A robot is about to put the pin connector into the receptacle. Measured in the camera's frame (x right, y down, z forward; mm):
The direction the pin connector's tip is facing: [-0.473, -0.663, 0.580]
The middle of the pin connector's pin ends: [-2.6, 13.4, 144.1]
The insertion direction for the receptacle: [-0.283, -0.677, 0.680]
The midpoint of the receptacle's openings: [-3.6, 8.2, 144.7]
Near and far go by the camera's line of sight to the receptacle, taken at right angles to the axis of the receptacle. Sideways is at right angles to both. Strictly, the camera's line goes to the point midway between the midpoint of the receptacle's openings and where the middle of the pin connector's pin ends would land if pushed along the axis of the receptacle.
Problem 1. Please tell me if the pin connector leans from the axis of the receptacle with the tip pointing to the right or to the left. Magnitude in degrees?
11 deg left

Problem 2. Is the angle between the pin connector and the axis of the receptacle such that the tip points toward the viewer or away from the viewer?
Toward

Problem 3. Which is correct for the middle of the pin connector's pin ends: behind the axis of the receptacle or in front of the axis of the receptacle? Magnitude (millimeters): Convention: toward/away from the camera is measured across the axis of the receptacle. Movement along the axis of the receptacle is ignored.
3.1 mm behind

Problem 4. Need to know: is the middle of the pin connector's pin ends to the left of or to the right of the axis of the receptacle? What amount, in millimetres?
0.8 mm left
